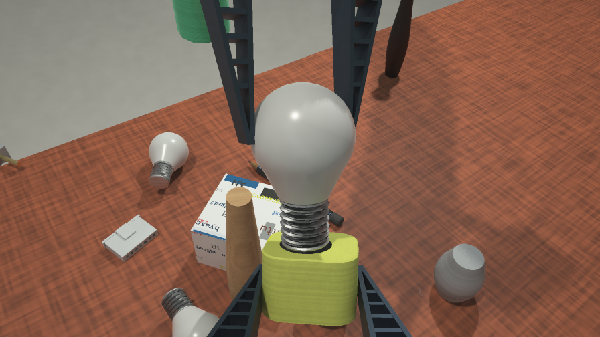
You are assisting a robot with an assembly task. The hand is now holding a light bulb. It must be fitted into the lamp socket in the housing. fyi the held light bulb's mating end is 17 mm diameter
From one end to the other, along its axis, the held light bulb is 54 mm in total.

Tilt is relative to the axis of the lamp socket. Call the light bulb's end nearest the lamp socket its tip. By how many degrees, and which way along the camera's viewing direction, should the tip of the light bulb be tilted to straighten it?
5° toward the camera

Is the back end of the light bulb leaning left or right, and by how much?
Left, 2°

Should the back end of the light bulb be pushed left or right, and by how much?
Right, 2°

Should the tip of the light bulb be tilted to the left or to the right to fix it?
The tip should be tilted to the left.
